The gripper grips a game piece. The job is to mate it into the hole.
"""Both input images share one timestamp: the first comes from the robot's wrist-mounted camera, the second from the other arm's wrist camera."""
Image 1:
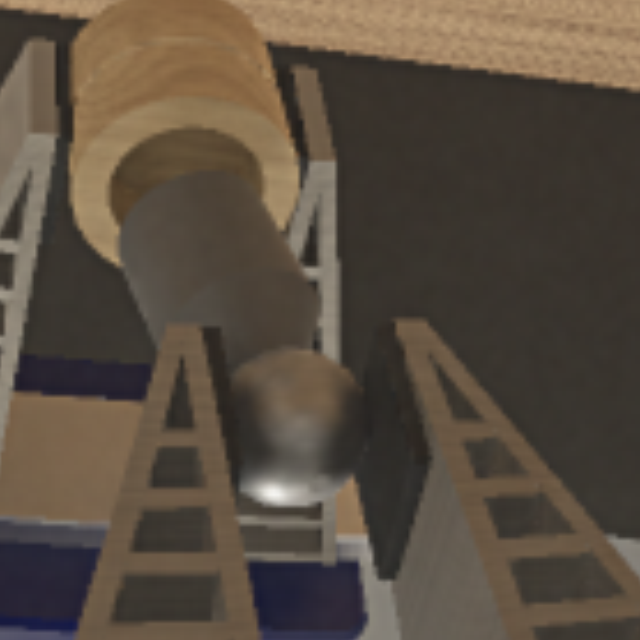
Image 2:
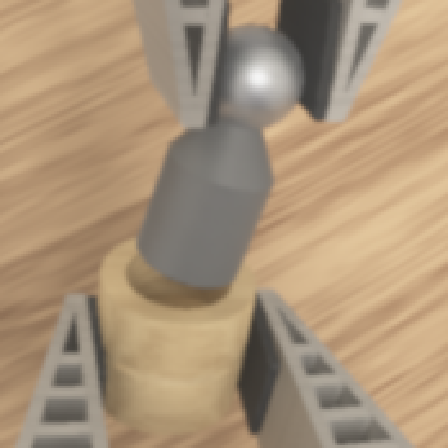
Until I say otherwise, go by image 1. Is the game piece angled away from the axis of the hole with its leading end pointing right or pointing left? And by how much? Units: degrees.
Left, 12°
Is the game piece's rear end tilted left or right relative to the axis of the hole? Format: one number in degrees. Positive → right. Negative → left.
12
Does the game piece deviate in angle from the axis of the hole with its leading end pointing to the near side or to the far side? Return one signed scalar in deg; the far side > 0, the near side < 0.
-3
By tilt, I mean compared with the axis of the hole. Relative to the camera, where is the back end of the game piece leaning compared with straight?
Away from the camera
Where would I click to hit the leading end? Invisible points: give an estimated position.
(190, 230)
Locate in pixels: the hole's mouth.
(186, 191)
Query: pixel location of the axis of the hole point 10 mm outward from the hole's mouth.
(196, 250)
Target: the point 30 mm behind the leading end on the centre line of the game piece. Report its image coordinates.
(289, 426)
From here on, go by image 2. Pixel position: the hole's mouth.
(179, 276)
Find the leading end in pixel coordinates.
(186, 258)
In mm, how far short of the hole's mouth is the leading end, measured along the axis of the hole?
4 mm
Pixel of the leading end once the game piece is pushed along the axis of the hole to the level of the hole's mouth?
(183, 282)
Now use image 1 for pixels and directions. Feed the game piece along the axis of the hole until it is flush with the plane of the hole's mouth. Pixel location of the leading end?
(186, 204)
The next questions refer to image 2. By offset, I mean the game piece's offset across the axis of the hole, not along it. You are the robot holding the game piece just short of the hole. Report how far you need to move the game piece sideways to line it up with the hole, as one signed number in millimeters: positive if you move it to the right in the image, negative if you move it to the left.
-1 mm
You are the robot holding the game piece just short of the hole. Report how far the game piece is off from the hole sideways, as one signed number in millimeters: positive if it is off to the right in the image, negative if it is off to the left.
+1 mm
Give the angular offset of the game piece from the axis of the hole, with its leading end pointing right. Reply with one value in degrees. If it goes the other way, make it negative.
-11
